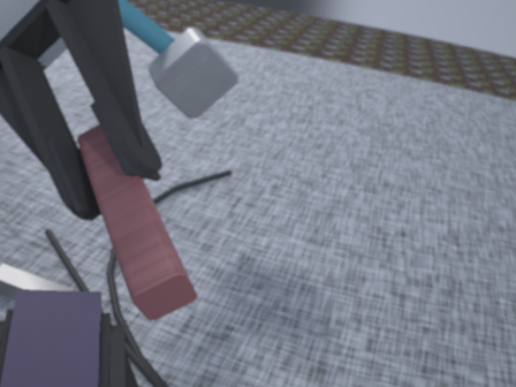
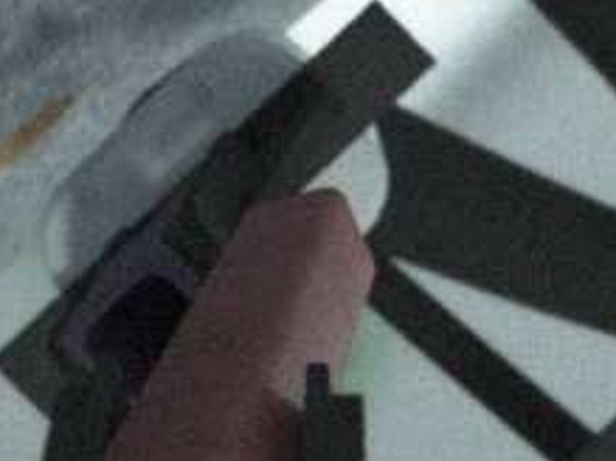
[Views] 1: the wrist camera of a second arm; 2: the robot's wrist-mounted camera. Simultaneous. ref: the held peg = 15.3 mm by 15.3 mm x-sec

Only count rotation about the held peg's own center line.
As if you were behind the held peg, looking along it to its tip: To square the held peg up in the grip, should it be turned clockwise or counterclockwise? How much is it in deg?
21 degrees clockwise

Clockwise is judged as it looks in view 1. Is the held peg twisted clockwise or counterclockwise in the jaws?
clockwise

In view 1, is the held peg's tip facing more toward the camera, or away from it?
toward

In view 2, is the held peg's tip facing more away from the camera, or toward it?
away

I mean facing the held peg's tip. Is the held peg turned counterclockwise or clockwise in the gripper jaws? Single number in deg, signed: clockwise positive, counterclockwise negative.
21

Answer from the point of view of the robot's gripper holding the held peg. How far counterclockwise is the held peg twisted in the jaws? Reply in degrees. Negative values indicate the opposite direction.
21
